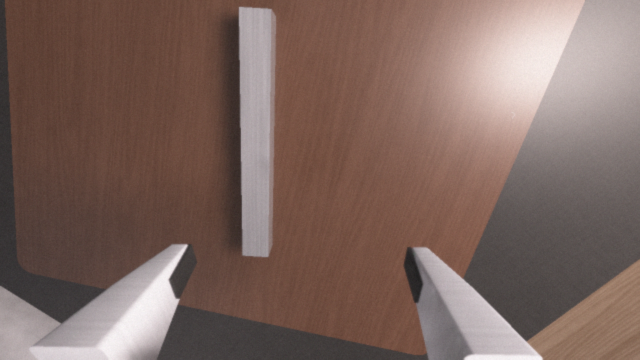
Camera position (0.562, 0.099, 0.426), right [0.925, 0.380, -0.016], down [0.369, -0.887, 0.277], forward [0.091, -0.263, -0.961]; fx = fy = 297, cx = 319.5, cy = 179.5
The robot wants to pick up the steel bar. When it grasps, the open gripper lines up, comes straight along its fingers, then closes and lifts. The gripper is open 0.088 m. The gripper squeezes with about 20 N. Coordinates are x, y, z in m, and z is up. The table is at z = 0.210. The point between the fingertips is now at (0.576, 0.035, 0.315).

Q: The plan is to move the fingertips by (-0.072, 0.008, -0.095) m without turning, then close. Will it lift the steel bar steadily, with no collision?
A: Yes.

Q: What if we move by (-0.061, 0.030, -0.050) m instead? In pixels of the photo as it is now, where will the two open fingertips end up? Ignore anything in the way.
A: (140, 119) and (303, 120)

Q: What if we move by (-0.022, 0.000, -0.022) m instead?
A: (170, 213) and (352, 216)

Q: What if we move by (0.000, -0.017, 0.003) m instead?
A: (181, 289) and (388, 292)

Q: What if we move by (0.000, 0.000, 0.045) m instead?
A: (126, 337) and (448, 343)
